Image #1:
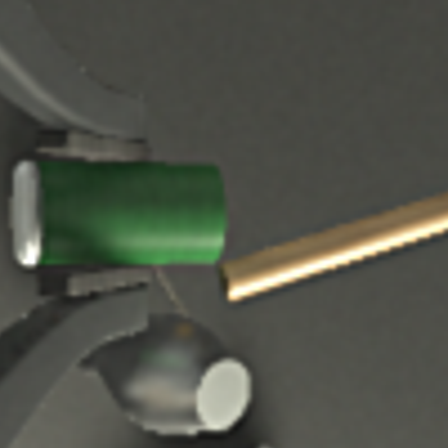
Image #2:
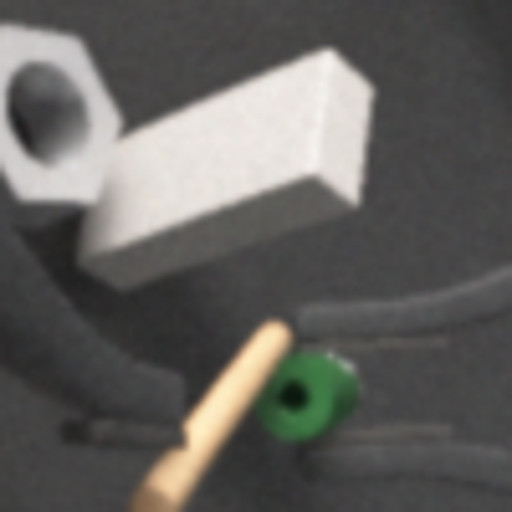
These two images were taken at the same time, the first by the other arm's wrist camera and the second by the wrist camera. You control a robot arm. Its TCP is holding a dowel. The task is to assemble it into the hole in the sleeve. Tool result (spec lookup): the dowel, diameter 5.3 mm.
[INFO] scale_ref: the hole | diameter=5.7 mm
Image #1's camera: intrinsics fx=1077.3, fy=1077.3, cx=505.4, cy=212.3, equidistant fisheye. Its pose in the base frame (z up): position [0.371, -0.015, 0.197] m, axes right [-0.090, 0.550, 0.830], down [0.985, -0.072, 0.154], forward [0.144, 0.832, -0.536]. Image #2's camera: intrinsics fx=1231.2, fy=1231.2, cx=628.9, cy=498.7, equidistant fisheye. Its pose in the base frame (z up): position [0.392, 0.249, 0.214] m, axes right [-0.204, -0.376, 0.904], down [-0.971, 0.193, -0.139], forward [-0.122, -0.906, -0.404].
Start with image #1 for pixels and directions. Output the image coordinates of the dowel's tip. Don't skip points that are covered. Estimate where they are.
(224, 282)
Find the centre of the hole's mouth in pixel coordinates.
(211, 212)
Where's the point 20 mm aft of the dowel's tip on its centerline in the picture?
(347, 242)
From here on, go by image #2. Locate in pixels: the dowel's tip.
(274, 339)
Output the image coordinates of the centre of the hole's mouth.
(293, 397)
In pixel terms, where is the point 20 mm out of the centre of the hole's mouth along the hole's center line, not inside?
(263, 402)
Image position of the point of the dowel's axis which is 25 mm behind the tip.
(241, 384)
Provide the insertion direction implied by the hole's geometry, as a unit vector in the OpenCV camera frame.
[-0.04, -0.12, 0.99]
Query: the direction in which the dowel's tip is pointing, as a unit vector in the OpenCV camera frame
[-0.08, -0.38, 0.92]
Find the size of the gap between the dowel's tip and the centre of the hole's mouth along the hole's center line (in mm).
2
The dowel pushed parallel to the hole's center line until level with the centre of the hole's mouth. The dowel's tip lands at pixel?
(277, 339)
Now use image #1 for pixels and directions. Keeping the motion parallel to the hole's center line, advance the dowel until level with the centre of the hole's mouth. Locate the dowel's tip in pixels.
(207, 282)
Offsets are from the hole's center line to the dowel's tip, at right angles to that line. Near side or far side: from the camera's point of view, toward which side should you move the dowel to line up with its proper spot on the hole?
Near side
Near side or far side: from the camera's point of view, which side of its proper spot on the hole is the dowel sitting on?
Far side
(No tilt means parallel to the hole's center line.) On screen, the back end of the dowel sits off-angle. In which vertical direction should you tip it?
Down
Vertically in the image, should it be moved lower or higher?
Higher
